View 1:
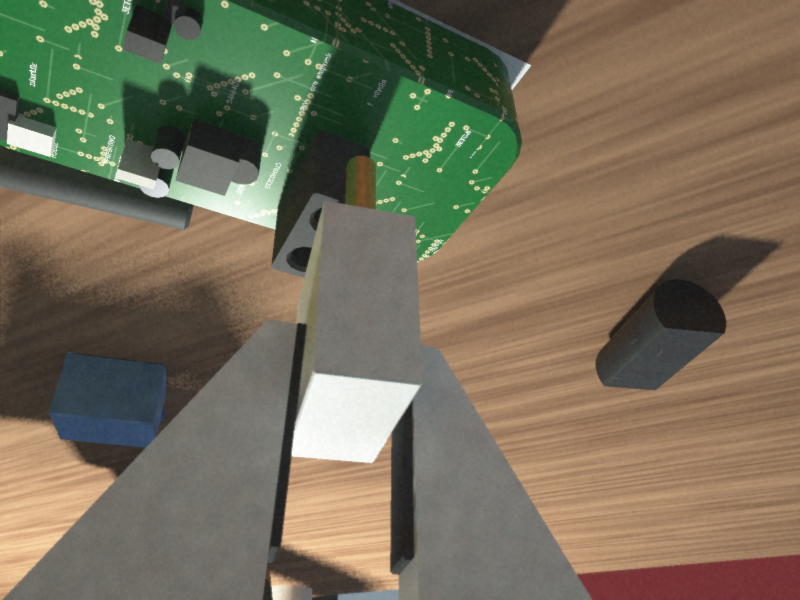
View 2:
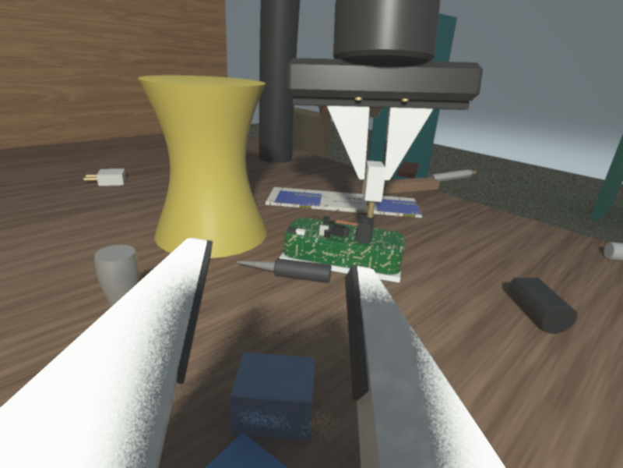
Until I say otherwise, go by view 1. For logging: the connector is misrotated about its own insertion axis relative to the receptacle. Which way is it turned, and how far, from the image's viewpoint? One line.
counterclockwise 12 degrees
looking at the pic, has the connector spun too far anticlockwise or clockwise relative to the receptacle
anticlockwise
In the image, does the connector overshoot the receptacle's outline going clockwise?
No.
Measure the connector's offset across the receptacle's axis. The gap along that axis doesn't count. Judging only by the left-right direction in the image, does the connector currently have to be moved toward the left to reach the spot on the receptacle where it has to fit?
Yes
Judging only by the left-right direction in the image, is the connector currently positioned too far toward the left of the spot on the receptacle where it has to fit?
No
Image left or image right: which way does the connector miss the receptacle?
Image right
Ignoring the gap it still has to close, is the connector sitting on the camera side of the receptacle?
Yes
